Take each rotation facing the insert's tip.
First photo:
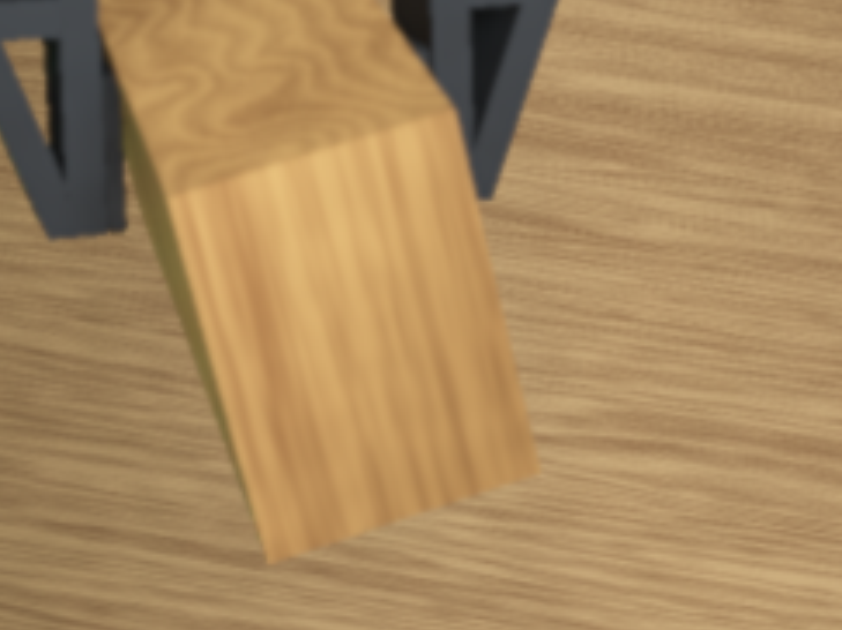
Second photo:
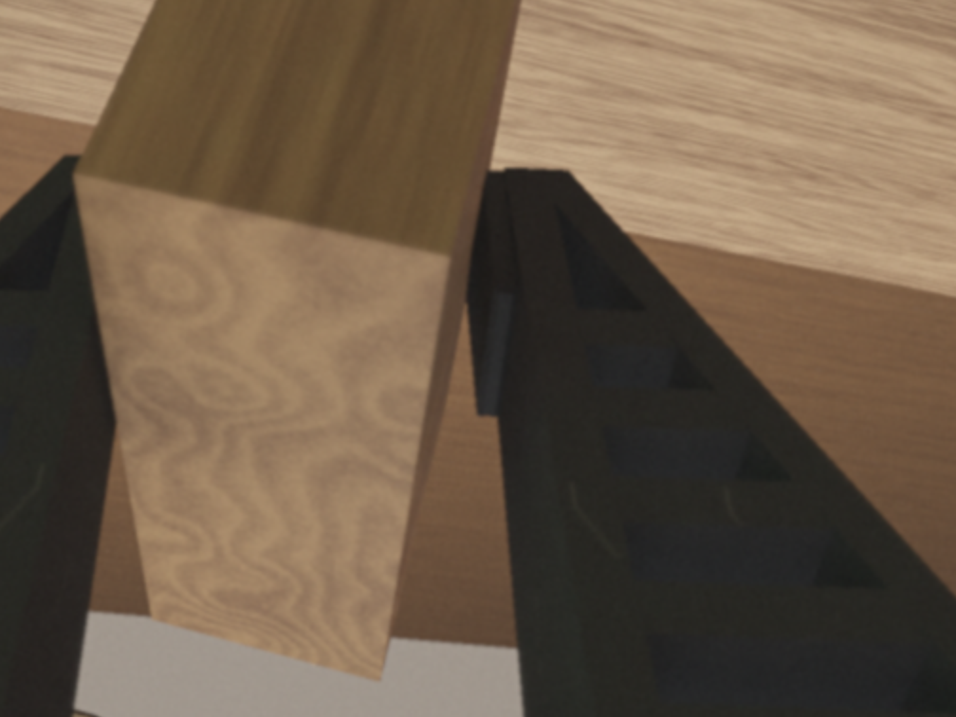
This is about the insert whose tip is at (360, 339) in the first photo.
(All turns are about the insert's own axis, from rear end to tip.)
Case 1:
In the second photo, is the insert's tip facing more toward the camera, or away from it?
Away
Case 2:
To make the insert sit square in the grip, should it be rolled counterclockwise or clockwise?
Clockwise
